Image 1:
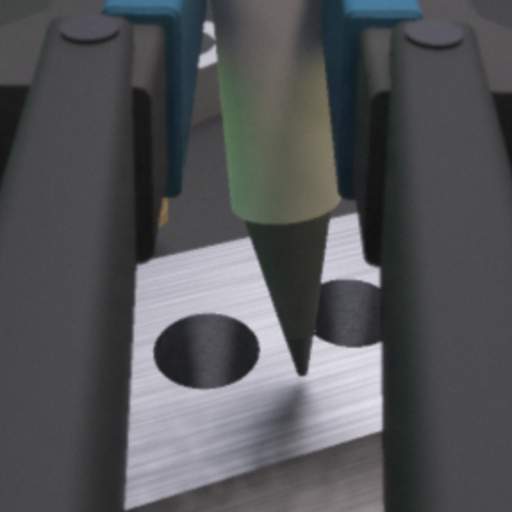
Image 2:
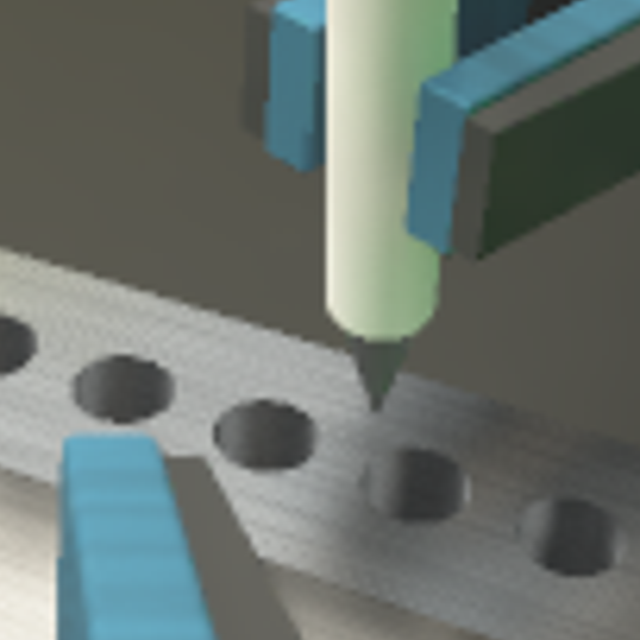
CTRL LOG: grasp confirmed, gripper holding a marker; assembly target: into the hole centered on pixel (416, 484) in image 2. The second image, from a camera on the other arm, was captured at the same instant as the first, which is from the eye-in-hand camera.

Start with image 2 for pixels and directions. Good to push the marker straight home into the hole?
No. Tilt the marker's top 13° away from the viewer, pivoting on its bottom. Shift the marker 6.4 mm to the right and 11.8 mm toward the viewer. Then guide it straight in.
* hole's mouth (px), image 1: (206, 349)
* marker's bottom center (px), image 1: (302, 373)
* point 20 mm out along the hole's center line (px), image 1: (206, 216)
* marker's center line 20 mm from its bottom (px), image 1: (287, 219)
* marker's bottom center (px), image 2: (375, 408)
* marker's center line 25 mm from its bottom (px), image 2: (381, 281)
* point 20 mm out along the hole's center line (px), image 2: (433, 359)
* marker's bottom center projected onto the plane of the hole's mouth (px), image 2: (374, 416)
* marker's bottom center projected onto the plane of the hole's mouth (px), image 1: (302, 382)
